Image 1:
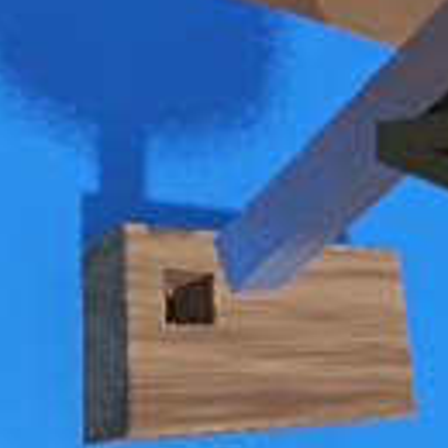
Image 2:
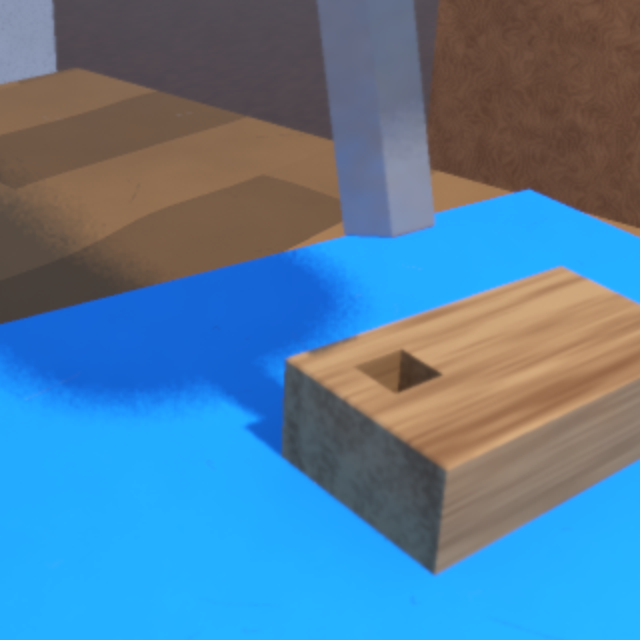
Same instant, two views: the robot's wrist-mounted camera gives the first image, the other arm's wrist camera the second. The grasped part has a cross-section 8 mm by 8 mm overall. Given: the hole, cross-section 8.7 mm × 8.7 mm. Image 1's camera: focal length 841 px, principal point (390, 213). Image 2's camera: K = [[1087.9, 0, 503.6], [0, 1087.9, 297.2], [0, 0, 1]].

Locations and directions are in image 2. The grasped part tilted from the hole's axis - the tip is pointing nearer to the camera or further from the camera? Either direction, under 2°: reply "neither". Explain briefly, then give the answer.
If it were straight, the grasped part would be seen about 67° from end-on
It's seen about 81° from end-on
Its back end leans 81 - 67 = 14° further from the camera, so its tip points nearer to the camera
Answer: Nearer
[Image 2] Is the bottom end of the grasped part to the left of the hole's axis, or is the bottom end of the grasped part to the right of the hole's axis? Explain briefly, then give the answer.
Tip at (390, 231), hole at (398, 370)
Gap along the axis ≈ 21.3 mm
Pushed straight in, it lands at (378, 379)
Its miss has a component of 19.4 px to the left
Scale that way ≈ 7.5 px/mm
Offset = 19.4 / 7.5 = 2.6 mm
Answer: Left
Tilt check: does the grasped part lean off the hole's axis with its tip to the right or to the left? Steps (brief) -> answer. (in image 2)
Tip at (390, 231)
20 mm back along its center line: (372, 67)
If it were straight, that would be at (402, 73)
The difference has a component of 31.4 px to the left
At about 8.51 px/mm, that's 31.4 / 8.51 = 3.7 mm
Its back end leans asin(3.7 / 20) = 11° that way, so its tip points to the right
Answer: Right
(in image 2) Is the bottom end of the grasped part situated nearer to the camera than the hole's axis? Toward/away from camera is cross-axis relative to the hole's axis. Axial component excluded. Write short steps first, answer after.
Image 2: tip at (390, 231), hole at (398, 370)
Image 1: tip at (244, 266), hole at (189, 297)
Let g be the gap along the axis, d the offset away from image 2's camera, and s the offset to the right in image 2
s ≈ -2.6 mm
In image 2 it looks 17.1 mm out along the axis: 0.87 g + 0.5 d + 0.01 s = 17.1
In image 1 it looks 8.2 mm out along the axis: 0.53 g + 0.77 d + 0.37 s = 8.2
Solving: g = 21.3 mm, d = -2.7 mm
Answer: Yes
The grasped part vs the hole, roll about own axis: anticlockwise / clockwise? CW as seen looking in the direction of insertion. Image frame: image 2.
Anticlockwise
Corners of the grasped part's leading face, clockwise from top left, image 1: (211, 241), (258, 240), (277, 290), (230, 293)
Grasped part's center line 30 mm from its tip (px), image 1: (381, 135)
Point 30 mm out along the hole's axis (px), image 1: (305, 251)
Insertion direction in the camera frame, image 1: [-0.67, 0.27, 0.69]
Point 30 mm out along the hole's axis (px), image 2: (417, 160)
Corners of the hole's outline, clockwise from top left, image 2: (353, 366), (401, 348), (443, 374), (395, 394)
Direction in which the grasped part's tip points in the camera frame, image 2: [0.08, 0.97, 0.22]
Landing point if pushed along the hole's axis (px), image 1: (168, 297)
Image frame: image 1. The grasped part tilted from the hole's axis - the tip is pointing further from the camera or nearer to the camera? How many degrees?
Nearer, 8°
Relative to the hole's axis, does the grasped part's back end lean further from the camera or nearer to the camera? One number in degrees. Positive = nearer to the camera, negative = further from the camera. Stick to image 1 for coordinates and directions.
-8
